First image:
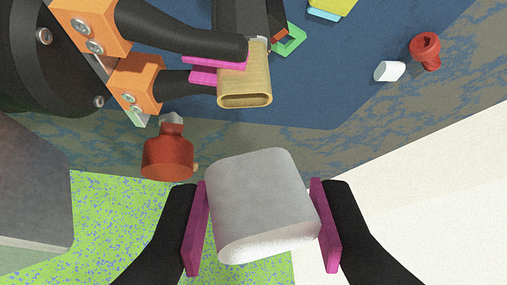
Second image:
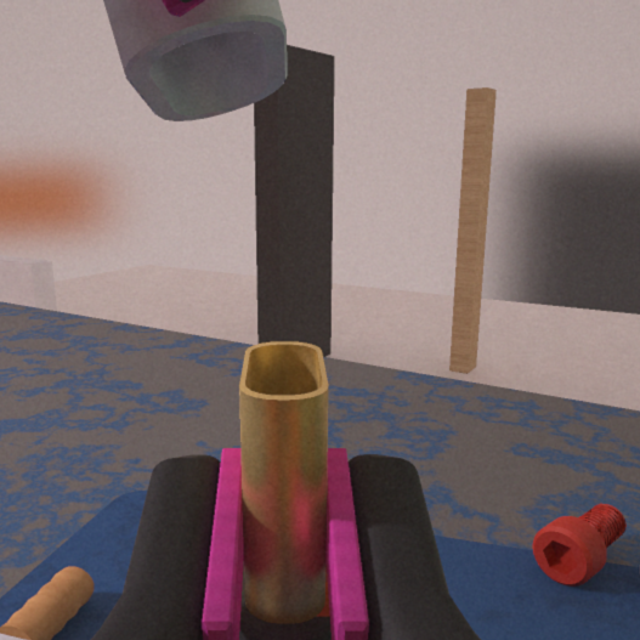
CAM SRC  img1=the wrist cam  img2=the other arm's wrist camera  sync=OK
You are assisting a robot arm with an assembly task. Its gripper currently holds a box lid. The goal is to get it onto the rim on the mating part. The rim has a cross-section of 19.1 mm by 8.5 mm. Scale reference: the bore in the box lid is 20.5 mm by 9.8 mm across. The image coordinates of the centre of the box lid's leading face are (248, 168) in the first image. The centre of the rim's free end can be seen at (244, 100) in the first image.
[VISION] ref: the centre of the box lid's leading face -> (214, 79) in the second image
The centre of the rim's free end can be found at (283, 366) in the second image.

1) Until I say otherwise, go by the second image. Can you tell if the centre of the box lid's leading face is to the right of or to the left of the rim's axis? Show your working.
Leading end at (214, 79), rim at (283, 366)
Gap along the axis ≈ 27.7 mm
Pushed straight on, it lands at (224, 368)
Its miss has a component of 59.6 px to the left
Scale that way ≈ 9.71 px/mm
Offset = 59.6 / 9.71 = 6.1 mm
Answer: Left

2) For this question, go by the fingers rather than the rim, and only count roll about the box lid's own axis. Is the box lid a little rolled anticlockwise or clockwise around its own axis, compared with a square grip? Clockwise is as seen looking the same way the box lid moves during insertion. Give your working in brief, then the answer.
Across its leading end, its midline runs from (142, 101) to (287, 57)
Square in the fingers, that would run from (143, 102) to (287, 56)
So it's rolled about 2° anticlockwise
Answer: Anticlockwise

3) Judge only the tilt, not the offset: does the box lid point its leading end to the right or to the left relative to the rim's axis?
Right

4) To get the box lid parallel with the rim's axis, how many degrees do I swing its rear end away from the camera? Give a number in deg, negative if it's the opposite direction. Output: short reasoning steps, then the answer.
If it were straight, the box lid would be seen about 95° from end-on
It's seen about 107° from end-on
Its rear end leans 107 - 95 = 12° further from the camera, so its leading end points nearer to the camera
Answer: -12
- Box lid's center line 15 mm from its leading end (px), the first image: (263, 215)
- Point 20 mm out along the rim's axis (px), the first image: (248, 152)
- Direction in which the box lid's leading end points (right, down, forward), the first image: [-0.25, -0.70, 0.67]
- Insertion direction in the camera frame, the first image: [-0.07, -0.88, 0.46]
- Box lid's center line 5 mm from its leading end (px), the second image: (199, 24)
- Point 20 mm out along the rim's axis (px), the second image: (282, 166)
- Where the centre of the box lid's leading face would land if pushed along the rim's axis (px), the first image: (243, 89)
